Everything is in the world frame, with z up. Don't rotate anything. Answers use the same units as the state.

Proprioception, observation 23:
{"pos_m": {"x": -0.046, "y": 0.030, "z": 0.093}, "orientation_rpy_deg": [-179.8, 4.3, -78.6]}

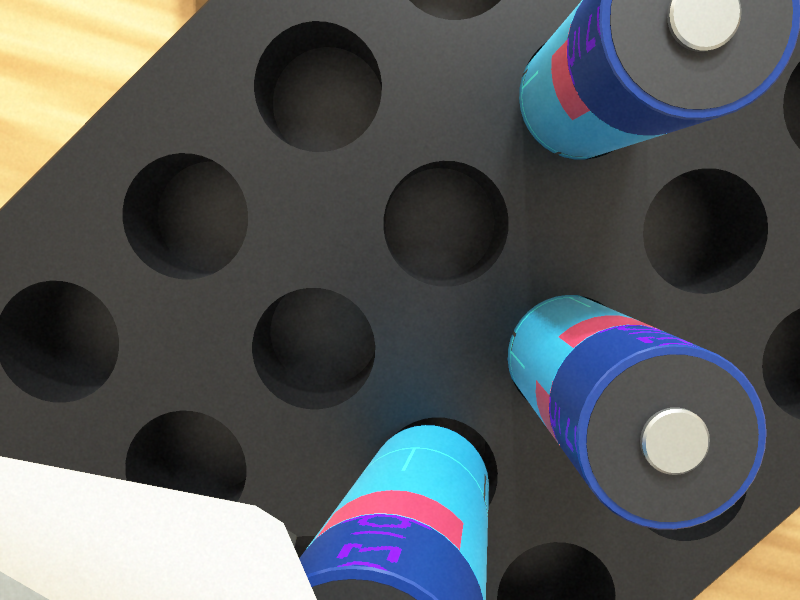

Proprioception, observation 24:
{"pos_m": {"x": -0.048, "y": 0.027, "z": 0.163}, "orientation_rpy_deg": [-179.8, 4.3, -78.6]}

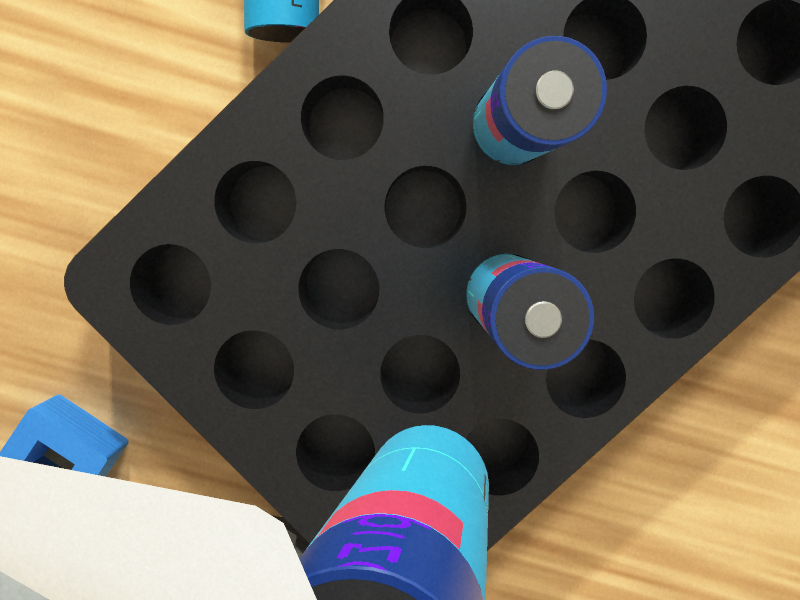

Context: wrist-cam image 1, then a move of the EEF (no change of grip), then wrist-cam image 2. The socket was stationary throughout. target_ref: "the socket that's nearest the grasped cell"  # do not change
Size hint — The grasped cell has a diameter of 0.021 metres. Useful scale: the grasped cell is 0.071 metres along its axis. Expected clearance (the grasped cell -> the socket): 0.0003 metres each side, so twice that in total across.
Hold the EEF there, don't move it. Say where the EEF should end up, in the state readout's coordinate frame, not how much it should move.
{"x": -0.048, "y": 0.027, "z": 0.163}
